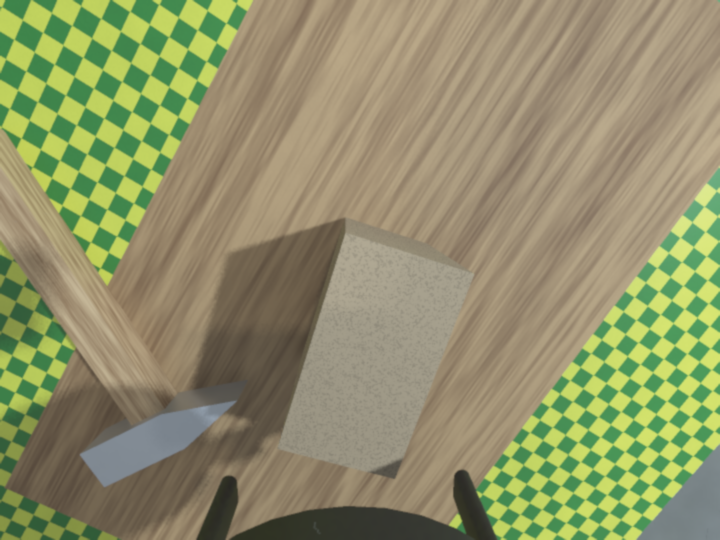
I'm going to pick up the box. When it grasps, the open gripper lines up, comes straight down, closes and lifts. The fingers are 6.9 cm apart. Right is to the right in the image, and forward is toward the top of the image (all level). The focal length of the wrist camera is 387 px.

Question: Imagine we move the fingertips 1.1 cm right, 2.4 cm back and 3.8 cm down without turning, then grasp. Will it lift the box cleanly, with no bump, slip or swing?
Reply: No.
